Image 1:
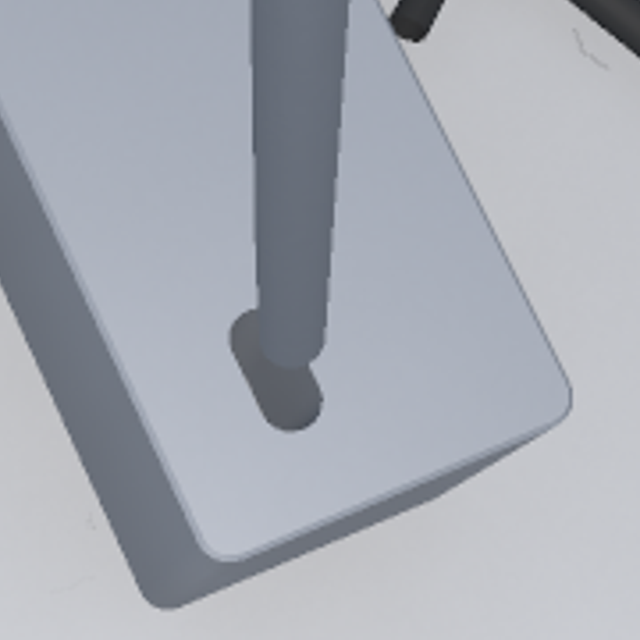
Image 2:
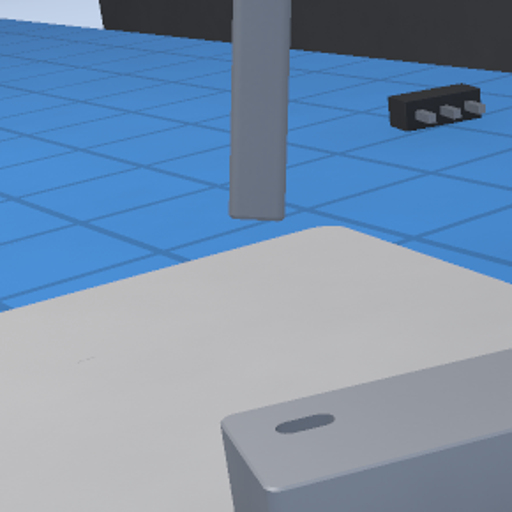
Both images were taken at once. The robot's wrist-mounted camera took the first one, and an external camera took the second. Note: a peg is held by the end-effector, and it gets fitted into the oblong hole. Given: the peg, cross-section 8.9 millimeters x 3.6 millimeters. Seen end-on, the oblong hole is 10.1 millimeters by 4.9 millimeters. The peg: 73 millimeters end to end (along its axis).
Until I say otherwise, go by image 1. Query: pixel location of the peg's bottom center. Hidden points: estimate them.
x=290, y=299
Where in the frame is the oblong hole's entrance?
x=275, y=369
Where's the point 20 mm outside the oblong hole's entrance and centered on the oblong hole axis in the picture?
x=343, y=290
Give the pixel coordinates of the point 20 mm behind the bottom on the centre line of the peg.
x=293, y=127
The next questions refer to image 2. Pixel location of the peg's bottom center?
x=256, y=219
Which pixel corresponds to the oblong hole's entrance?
x=305, y=423
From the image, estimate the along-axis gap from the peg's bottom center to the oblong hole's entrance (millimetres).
33
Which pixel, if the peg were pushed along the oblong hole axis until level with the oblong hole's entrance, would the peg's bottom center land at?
x=282, y=408
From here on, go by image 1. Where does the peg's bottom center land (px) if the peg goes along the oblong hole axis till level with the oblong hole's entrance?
x=190, y=427
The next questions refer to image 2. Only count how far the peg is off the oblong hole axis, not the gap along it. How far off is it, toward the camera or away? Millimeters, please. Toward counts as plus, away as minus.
-7 mm
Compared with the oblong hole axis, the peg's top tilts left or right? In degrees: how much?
9° right
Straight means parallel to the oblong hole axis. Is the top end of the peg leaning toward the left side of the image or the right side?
Right side
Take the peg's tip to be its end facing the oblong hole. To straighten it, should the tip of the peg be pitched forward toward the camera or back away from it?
The tip should be pitched back away from the camera.
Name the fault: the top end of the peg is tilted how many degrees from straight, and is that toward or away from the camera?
11 degrees away from the camera
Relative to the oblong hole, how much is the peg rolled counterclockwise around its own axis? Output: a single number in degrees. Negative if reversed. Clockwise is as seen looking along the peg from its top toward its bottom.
-23
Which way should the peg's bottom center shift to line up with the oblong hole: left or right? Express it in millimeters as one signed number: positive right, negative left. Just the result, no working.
3
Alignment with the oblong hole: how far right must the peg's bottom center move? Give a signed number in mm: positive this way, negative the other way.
3
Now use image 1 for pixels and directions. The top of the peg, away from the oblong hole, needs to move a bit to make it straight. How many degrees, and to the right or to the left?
12° to the right
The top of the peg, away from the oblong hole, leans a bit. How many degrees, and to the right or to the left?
12° to the left
